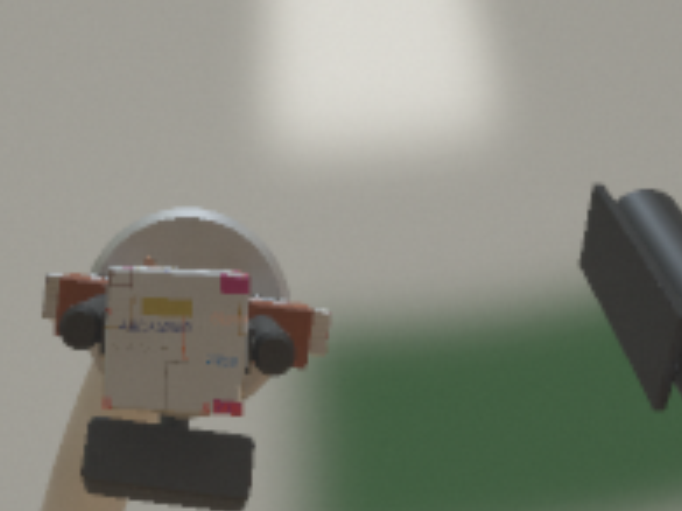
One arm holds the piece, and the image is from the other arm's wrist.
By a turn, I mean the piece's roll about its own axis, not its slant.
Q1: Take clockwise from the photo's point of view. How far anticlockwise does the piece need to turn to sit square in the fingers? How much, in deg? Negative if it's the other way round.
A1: -4

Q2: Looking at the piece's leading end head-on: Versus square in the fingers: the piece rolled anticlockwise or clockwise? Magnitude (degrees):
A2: 4° anticlockwise

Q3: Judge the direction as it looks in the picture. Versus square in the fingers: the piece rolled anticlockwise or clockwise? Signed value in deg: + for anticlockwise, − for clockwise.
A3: 4

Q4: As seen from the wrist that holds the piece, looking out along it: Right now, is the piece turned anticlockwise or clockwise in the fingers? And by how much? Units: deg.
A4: 4° clockwise
